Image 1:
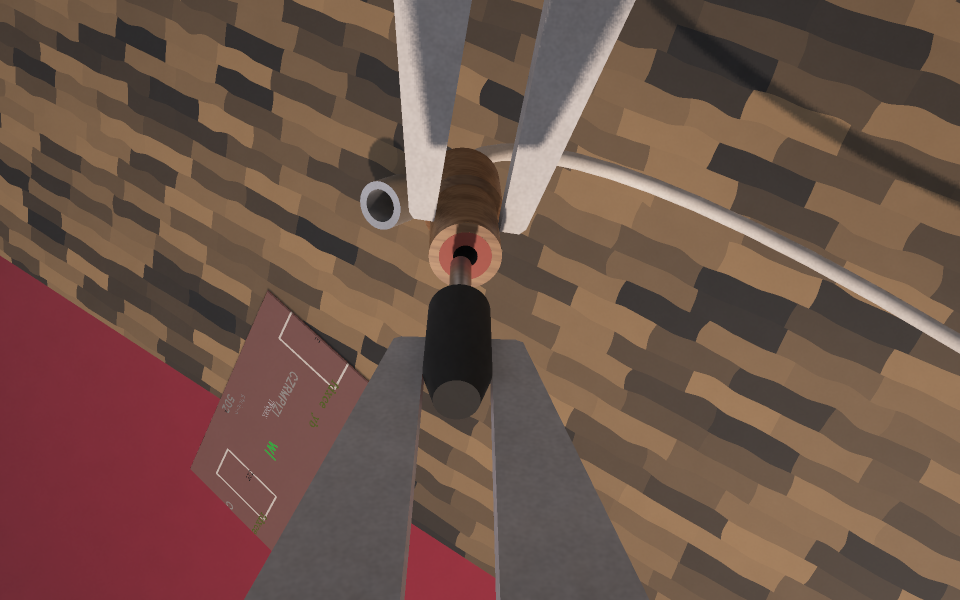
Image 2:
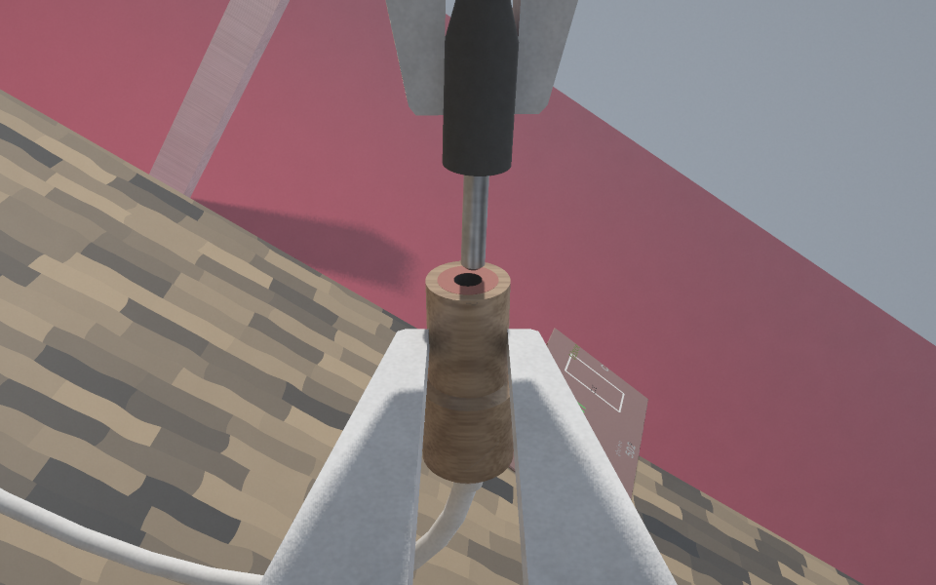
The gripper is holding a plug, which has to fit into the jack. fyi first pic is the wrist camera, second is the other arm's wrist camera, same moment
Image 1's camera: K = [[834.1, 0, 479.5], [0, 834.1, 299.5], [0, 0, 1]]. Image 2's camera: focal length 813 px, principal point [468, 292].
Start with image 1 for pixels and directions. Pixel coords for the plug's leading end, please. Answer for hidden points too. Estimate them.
[460, 264]
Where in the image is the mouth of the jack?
[465, 256]
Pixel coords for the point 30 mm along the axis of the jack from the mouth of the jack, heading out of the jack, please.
[469, 342]
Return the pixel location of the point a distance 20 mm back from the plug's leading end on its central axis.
[459, 317]
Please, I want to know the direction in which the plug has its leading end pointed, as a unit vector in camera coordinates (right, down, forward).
[-0.01, -0.49, 0.87]
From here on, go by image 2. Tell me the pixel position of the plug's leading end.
[472, 266]
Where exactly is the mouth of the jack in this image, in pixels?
[467, 279]
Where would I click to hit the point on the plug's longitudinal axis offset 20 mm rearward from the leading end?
[477, 151]
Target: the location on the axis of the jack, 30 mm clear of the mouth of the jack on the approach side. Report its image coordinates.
[467, 101]
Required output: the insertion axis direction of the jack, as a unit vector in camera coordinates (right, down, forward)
[0.00, 0.87, 0.49]
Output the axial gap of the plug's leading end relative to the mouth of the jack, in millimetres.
2.2 mm
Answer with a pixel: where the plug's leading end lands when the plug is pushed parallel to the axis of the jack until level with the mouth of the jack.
[472, 277]
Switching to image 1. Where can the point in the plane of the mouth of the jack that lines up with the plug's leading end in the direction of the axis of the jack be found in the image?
[460, 258]
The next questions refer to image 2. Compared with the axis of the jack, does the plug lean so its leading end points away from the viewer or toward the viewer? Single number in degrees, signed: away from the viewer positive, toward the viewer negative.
1
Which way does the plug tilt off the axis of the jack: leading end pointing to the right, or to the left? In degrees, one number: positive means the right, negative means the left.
-2
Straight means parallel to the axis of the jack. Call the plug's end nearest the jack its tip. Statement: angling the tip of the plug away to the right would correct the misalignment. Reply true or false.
true
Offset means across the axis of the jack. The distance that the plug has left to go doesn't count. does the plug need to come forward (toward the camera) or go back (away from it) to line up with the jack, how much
forward, 0.7 mm
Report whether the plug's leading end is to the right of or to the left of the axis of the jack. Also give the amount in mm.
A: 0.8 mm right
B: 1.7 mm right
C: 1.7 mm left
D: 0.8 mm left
A
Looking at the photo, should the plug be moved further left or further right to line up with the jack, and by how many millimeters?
Further left, 0.8 mm
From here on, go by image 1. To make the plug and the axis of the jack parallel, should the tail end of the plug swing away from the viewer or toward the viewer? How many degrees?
Away, 1 degree
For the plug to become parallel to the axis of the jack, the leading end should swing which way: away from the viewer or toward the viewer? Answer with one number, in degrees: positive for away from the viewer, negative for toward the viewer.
-1
